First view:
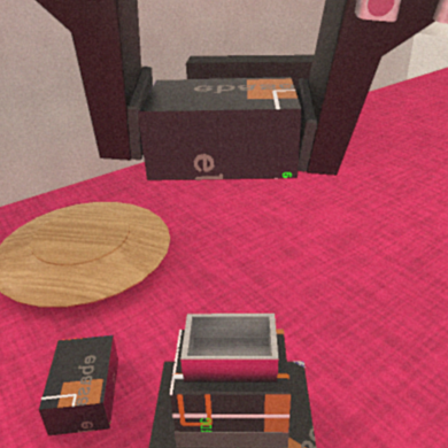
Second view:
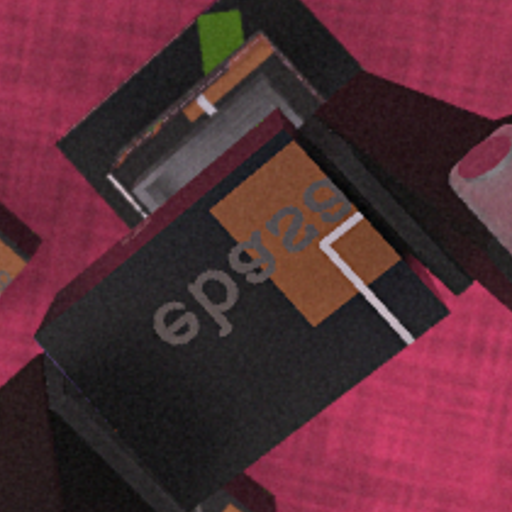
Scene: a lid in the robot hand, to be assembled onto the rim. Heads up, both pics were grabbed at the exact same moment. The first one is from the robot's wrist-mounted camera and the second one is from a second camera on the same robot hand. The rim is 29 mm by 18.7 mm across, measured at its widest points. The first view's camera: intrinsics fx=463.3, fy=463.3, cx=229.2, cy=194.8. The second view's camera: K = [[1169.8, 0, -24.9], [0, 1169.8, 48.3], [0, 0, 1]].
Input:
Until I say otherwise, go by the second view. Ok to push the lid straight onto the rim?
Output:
Yes. It's lined up and straight, so slide it straight on.
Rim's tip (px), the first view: (230, 335)
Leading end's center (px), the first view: (223, 158)
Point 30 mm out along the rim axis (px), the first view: (227, 259)
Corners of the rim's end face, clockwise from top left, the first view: (187, 313), (274, 313), (278, 359), (180, 359)
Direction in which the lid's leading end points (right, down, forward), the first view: [0.03, 0.87, 0.49]
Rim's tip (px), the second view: (234, 177)
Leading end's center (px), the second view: (234, 280)
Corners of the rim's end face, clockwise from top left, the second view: (131, 190), (263, 78), (341, 164), (206, 274)
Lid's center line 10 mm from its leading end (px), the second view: (233, 306)
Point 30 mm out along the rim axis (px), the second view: (235, 218)
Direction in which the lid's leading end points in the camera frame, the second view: [0.22, -0.09, 0.97]
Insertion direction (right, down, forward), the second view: [0.21, -0.09, 0.97]
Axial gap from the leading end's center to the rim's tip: 6.14 cm
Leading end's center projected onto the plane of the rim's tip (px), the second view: (233, 177)
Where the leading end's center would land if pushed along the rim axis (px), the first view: (229, 334)
